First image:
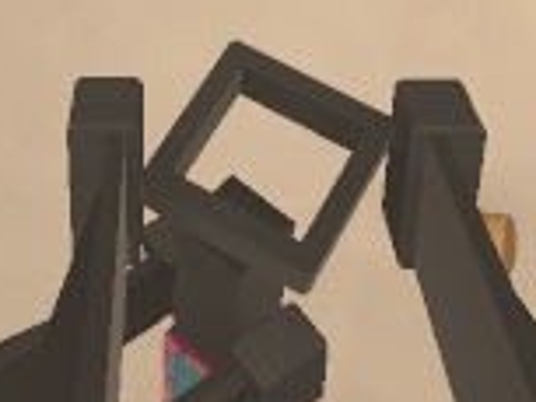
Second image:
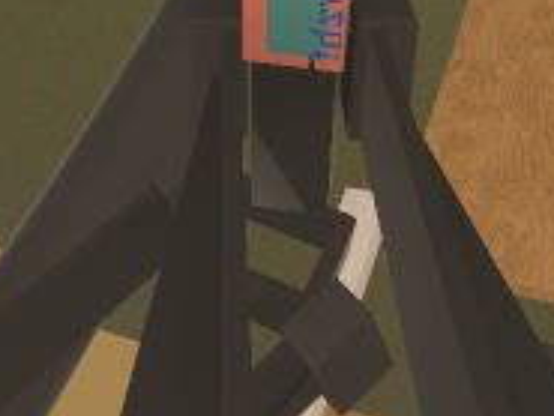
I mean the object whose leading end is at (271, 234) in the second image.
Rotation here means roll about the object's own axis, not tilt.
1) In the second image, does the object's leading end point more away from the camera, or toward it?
Toward
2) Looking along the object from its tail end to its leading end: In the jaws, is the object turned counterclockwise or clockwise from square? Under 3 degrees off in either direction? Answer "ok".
Clockwise
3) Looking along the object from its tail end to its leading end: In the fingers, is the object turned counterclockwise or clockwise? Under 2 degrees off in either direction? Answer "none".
Clockwise
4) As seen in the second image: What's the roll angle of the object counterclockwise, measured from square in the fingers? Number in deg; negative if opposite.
31
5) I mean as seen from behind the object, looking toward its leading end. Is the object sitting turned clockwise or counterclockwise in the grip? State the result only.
Clockwise
